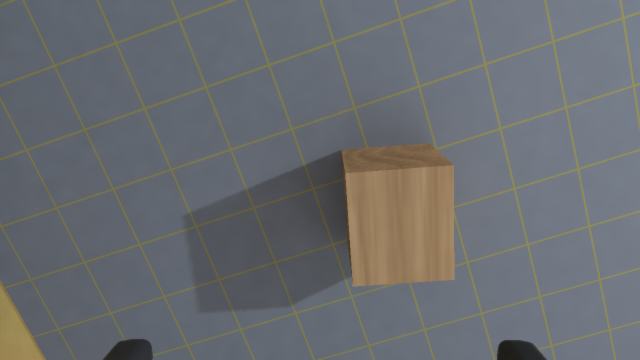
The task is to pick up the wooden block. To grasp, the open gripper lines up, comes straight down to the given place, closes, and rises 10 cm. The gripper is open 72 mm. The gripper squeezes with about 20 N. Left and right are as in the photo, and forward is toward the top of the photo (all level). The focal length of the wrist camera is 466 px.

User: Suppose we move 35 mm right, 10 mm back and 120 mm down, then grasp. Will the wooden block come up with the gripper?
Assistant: Yes

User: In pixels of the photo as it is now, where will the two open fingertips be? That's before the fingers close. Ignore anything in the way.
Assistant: (321, 208) and (477, 208)

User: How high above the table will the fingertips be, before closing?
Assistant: 23 mm

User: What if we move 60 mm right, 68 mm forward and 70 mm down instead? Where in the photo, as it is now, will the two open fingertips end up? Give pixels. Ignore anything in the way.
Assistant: (400, 25) and (631, 24)

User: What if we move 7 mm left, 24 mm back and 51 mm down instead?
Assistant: (194, 316) and (413, 316)

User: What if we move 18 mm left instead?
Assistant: (66, 350) and (410, 351)

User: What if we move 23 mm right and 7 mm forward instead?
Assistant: (259, 322) and (612, 322)
